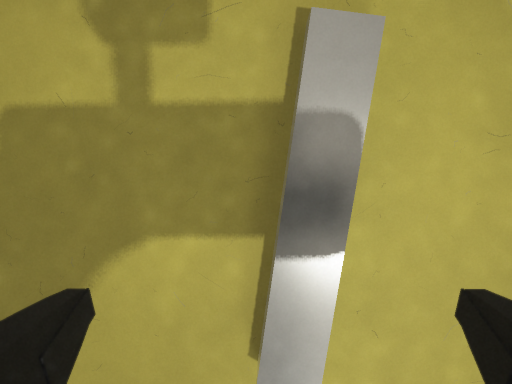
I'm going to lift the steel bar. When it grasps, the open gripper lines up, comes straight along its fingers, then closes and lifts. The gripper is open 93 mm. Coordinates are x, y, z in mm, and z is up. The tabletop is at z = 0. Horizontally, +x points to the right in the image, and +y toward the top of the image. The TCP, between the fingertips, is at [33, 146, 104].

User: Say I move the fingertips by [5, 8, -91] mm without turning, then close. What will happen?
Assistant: It's held firmly, and lifts cleanly.
